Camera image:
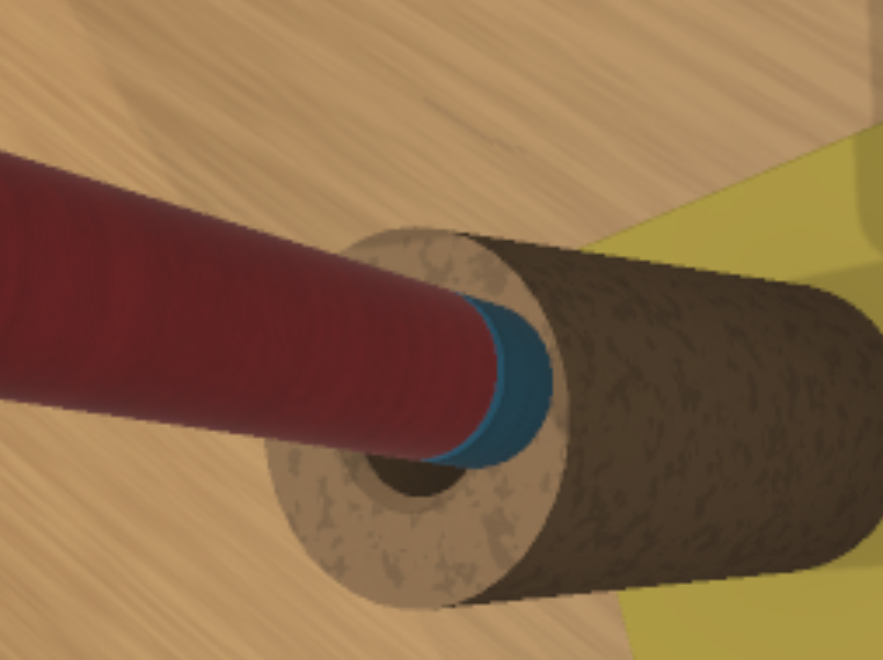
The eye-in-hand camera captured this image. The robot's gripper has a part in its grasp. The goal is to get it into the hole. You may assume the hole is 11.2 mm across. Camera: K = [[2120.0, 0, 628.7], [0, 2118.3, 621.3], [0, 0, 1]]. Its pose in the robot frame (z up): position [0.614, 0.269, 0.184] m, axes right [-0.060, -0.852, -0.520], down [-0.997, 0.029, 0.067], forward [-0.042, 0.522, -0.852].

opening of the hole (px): [409, 419]
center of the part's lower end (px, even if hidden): [484, 387]
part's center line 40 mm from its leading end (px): [105, 301]
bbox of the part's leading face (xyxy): [426, 320, 545, 453]
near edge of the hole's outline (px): [472, 422]
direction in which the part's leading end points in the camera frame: [0.39, 0.00, 0.92]
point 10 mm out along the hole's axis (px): [319, 417]
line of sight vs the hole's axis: 37°
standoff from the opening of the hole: 0.94 cm
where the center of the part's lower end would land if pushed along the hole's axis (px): [564, 391]
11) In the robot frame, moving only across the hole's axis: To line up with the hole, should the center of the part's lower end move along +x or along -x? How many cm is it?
-x, 0.09 cm
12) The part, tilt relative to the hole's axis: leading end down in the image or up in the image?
down
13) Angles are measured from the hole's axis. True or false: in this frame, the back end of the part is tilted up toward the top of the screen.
True
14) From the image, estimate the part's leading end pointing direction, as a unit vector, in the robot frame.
[-0.06, 0.15, -0.99]
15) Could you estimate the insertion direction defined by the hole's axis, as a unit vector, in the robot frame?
[0.00, 0.00, -1.00]
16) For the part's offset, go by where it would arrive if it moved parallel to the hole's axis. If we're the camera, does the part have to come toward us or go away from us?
away from us
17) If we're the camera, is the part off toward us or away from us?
toward us
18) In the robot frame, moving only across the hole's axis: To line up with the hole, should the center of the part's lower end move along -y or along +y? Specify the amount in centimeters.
+y, 1.34 cm
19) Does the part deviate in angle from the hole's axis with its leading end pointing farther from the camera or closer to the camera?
farther
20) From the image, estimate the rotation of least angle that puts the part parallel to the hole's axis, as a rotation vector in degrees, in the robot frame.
[-9, -4, 0]
